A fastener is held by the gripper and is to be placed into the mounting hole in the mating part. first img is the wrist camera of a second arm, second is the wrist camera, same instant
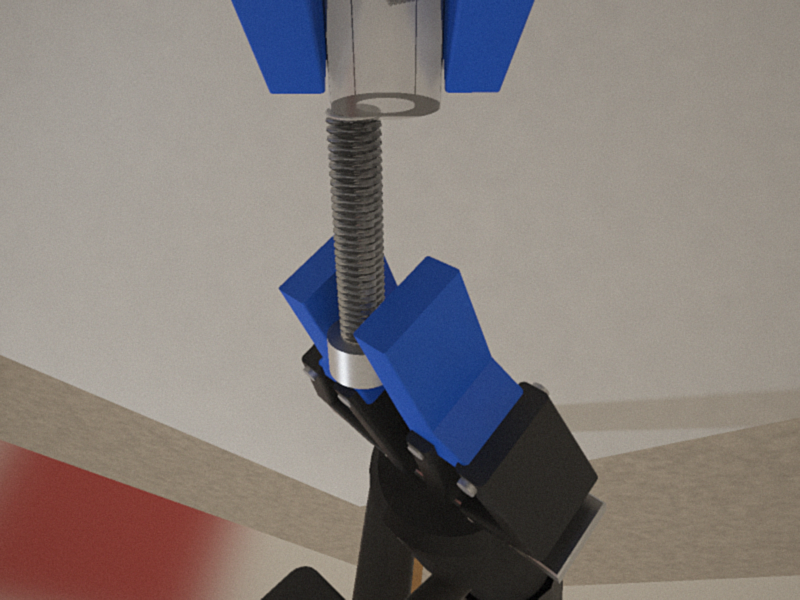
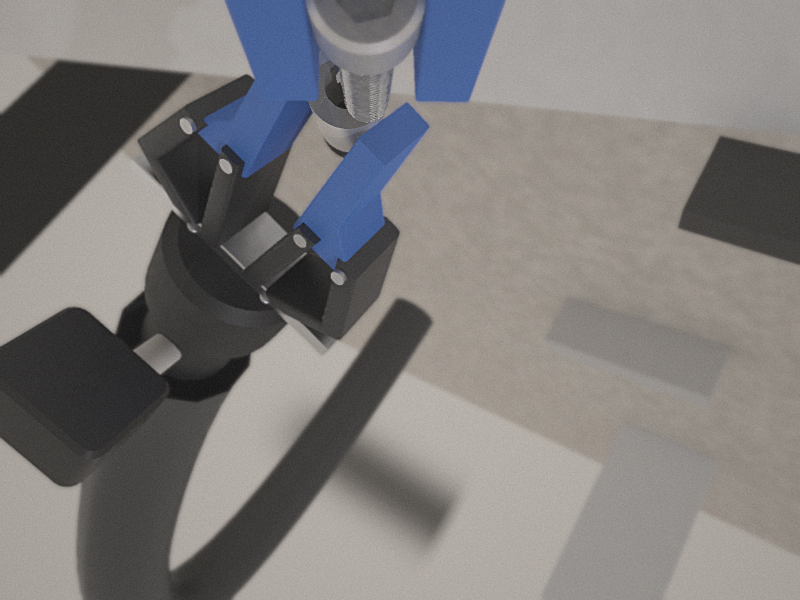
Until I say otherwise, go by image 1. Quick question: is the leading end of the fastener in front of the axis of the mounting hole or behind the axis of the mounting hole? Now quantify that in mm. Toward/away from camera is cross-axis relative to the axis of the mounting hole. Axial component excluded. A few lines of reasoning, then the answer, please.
Image 1: tip at [353, 109], mounting hole at [385, 104]
Image 2: tip at [366, 100], mounting hole at [347, 85]
Let g be the gap along the axis, d the offset away from image 1's camera, and s the offset to the right in image 1
s ≈ -5.5 mm
In image 1 it looks 0.7 mm out along the axis: 0.97 g - 0.23 d - 0.01 s = 0.7
In image 2 it looks 3.9 mm across the axis (right is positive): 0.82 d - 0.58 s = 3.9
Solving: g = 0.9 mm, d = 0.9 mm
So: 0.9 mm behind
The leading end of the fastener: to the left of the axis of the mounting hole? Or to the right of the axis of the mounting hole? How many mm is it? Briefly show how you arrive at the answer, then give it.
Tip at [353, 109], mounting hole at [385, 104]
Gap along the axis ≈ 0.9 mm
Pushed straight in, it lands at [352, 104]
Its miss has a component of 32.5 px to the left
Scale that way ≈ 5.88 px/mm
Offset = 32.5 / 5.88 = 5.5 mm
So: 5.5 mm left
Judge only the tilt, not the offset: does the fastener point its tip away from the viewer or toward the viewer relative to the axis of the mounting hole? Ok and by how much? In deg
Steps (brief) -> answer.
Tip at [353, 109]
50 mm back along its center line: [363, 344]
If it were straight, that would be at [363, 344]
The difference has a component of 0.0 px away from the viewer
At about 2.74 px/mm, that's 0.0 / 2.74 = 0.0 mm
Its tail end leans asin(0.0 / 50) = 0° that way
So: 0°
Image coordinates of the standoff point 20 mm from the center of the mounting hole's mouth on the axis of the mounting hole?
[386, 214]
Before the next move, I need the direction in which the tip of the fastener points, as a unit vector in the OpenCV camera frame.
[0.00, -0.85, -0.53]
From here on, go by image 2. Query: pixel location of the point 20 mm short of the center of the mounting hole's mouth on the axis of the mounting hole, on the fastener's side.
[343, 56]
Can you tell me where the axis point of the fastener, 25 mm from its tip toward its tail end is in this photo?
[366, 66]
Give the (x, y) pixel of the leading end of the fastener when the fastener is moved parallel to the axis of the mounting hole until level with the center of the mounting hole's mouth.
[366, 101]
